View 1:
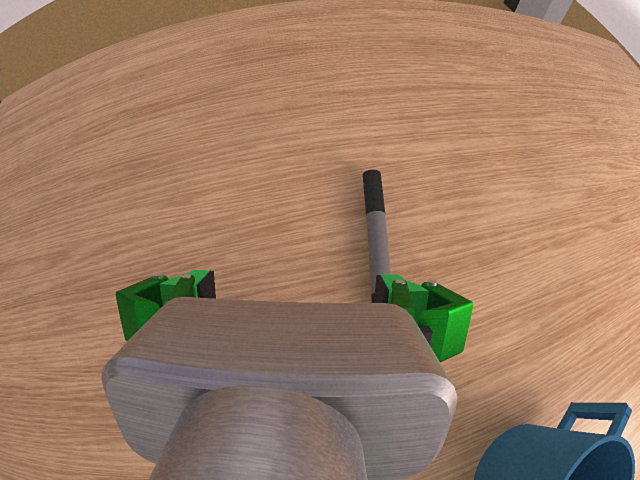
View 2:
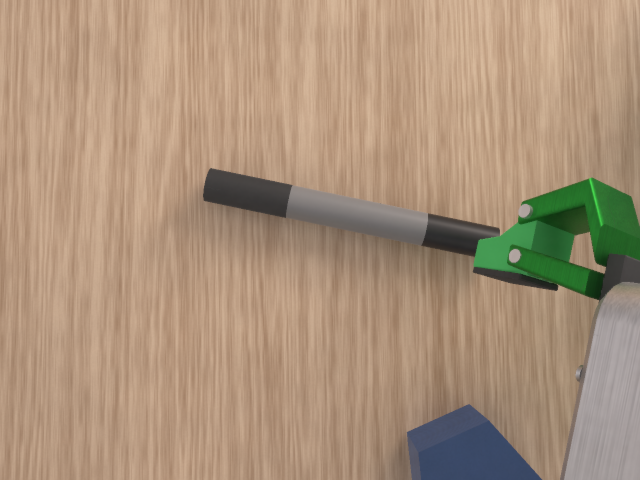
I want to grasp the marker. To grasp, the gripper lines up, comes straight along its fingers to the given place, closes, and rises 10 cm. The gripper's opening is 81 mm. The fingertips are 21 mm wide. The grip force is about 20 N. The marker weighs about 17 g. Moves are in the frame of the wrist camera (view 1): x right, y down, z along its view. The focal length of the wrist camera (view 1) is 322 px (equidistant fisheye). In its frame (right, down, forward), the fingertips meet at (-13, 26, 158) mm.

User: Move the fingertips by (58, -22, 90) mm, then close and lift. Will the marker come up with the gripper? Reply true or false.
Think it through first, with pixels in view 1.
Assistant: Open fingertips: (326, 245) and (426, 247)
Their height above the table: 11 mm
Way in: clear.
The fingers overlap it by 14 mm from their tips.
Width at the pads: 15 mm
Once gripped, the pads press on it head-on.
Weight: about 17 g
Center of mass: (378, 249)
The pads can hold that.
Answer: true

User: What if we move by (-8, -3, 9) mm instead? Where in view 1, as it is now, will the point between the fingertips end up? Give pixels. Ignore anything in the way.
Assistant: (280, 284)

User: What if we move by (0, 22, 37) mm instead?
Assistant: (299, 317)

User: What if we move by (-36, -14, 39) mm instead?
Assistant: (241, 259)

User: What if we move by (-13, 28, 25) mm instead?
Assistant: (276, 332)
